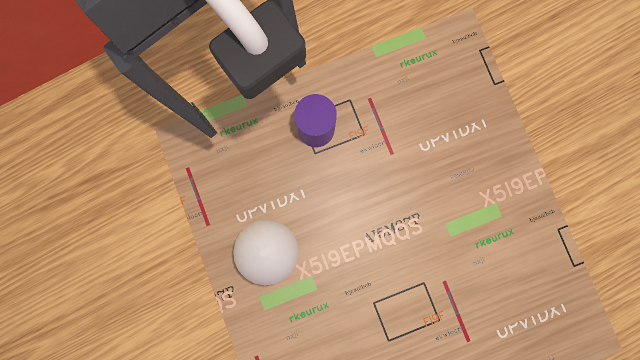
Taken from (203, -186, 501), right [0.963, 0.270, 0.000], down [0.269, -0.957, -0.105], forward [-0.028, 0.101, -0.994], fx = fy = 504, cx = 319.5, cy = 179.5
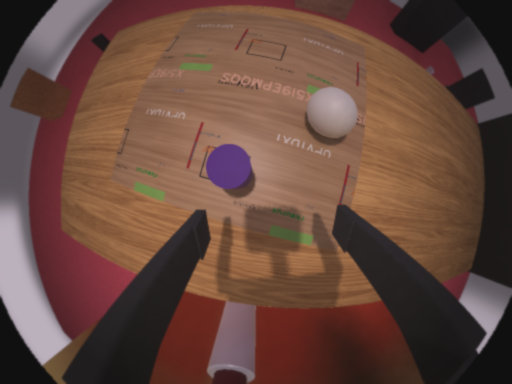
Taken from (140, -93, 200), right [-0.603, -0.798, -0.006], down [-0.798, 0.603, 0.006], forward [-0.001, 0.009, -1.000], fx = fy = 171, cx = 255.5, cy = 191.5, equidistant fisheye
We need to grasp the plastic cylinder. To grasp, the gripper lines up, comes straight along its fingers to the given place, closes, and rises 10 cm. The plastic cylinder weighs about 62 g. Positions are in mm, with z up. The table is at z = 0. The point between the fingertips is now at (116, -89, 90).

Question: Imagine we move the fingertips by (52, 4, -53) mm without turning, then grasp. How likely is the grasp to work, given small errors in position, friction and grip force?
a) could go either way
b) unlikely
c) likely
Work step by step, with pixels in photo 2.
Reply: Open fingertips: (190, 174) and (276, 171)
Their height above the table: 37 mm
Way in: clear.
The fingers overlap it by 28 mm from their tips.
Width at the pads: 37 mm
Once gripped, the pads press on it head-on.
Weight: about 62 g
Center of mass: (233, 170)
The pads can hold that.
Answer: c

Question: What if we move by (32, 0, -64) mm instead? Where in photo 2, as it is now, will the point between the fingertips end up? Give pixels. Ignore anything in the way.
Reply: (248, 186)

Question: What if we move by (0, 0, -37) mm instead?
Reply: (269, 215)
